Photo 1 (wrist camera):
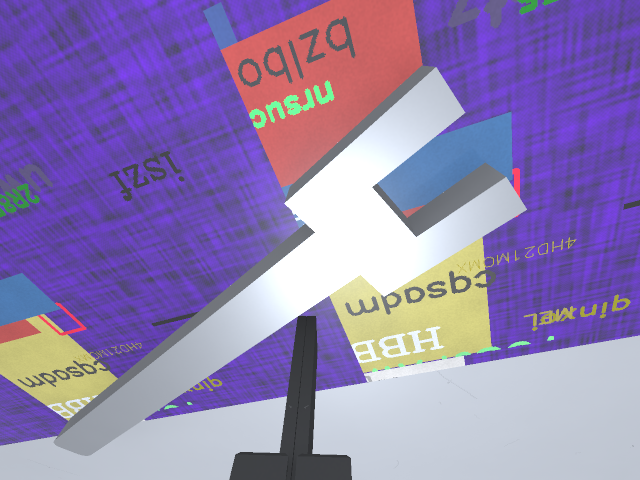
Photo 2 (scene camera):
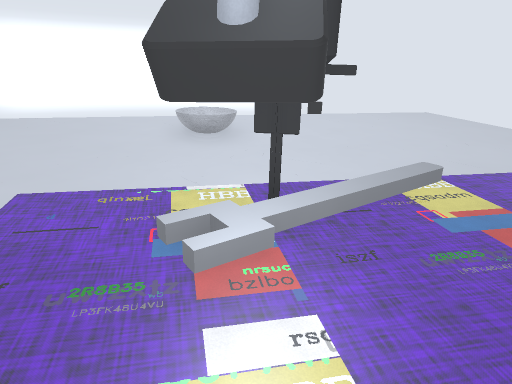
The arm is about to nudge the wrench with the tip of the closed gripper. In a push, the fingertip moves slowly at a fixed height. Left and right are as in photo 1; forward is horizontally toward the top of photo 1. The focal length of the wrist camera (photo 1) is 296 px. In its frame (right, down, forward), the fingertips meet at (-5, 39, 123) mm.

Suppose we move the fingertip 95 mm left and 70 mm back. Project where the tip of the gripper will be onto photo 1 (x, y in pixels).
(138, 415)

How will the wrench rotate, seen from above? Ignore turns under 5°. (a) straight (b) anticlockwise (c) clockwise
a

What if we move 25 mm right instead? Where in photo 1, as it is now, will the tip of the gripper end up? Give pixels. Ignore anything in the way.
(368, 334)

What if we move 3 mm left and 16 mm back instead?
(302, 357)

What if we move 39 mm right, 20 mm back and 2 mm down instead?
(395, 362)

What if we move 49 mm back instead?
(310, 399)

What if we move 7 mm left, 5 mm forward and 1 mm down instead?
(290, 321)

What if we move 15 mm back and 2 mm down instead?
(309, 352)

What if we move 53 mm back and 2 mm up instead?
(309, 408)
